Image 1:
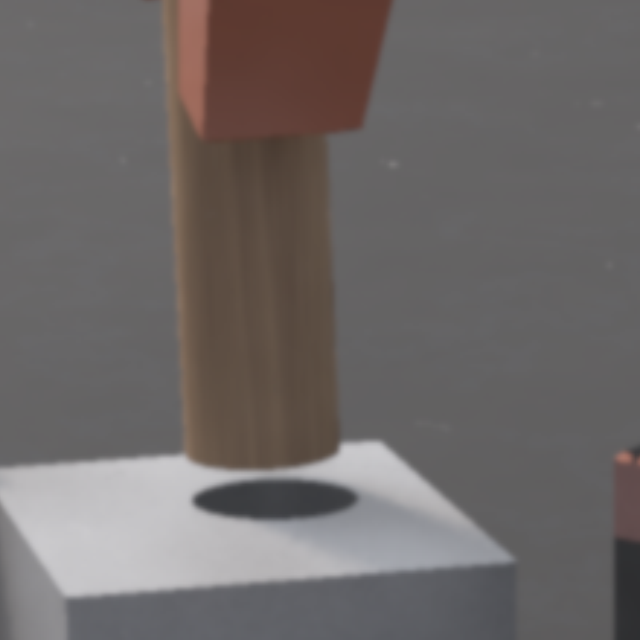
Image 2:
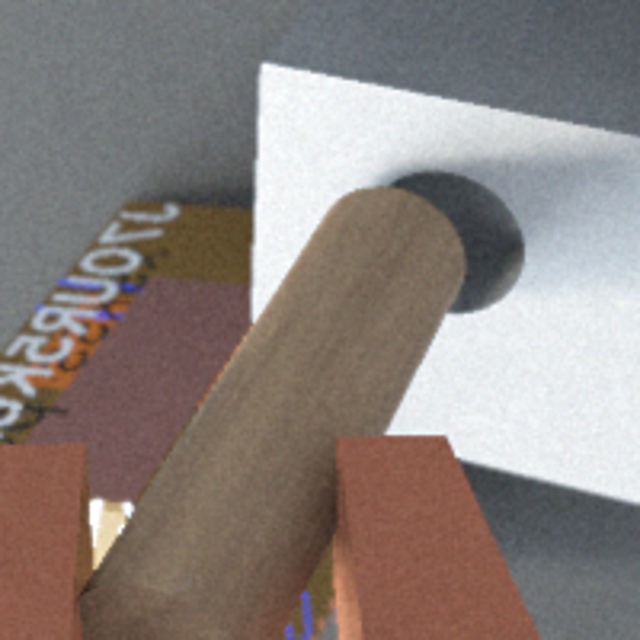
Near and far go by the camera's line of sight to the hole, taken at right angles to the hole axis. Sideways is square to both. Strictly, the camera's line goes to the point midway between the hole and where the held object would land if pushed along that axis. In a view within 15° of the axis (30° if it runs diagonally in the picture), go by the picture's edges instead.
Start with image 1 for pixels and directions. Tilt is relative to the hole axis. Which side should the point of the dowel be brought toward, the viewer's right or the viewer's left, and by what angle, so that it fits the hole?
The viewer's left, 2°

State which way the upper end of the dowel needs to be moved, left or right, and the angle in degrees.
Right, 2 degrees

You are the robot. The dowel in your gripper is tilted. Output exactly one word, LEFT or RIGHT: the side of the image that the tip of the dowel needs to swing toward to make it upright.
LEFT

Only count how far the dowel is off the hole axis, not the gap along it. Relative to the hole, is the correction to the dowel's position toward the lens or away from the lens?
Toward the lens

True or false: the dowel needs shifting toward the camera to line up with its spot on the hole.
True

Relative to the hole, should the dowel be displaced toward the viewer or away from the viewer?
Toward the viewer

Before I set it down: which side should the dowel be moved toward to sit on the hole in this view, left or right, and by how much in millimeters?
Right, 0.9 millimeters
